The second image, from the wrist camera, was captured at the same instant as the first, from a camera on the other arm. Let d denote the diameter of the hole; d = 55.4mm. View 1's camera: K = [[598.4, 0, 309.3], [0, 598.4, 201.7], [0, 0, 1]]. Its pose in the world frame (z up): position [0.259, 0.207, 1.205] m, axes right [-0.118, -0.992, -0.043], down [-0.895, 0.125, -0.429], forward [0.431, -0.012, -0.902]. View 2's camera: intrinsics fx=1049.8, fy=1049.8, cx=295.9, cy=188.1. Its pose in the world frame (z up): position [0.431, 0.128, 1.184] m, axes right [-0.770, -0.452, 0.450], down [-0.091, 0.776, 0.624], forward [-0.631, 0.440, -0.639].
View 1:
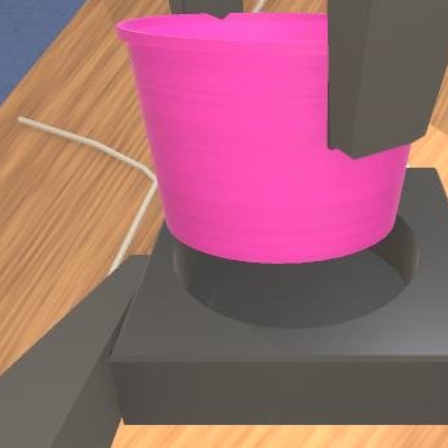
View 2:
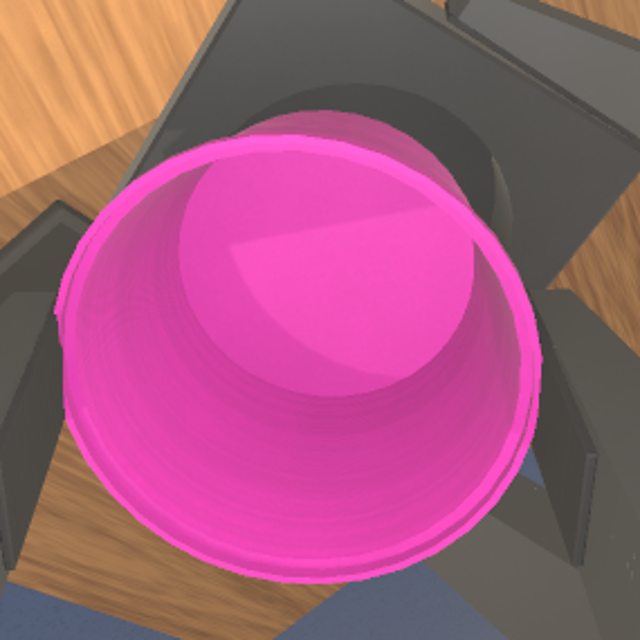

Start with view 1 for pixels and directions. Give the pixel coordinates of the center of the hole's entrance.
(296, 243)
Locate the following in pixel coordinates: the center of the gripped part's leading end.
(281, 211)
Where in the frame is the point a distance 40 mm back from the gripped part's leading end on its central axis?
(281, 29)
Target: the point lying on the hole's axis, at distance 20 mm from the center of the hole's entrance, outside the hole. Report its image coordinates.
(295, 165)
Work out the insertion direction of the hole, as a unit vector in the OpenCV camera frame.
[0.00, 0.85, 0.52]
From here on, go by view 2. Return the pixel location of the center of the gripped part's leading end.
(324, 260)
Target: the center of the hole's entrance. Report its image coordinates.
(351, 237)
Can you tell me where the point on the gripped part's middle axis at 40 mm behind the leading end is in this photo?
(290, 370)
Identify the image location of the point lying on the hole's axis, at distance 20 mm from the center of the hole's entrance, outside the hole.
(358, 294)
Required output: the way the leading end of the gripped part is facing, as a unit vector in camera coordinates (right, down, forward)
[0.13, -0.29, 0.95]
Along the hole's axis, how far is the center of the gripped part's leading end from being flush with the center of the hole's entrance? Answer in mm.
6.4 mm
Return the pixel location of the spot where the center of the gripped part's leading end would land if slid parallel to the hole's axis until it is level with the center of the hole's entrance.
(323, 243)
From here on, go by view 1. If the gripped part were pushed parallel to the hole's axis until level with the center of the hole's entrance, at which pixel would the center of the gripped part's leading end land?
(282, 235)
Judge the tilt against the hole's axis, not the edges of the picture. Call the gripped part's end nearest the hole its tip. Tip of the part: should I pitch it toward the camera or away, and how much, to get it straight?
Away, 10°
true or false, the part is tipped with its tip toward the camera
true
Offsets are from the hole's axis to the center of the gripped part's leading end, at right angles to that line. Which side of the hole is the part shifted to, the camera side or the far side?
The far side, 3.7 mm.
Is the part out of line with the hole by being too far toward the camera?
No
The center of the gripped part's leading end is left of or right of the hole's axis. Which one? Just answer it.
Left
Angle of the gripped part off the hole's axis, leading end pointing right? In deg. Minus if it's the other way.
-1
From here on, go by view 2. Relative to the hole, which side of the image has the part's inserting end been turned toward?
Right
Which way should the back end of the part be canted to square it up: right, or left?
It should be canted right.
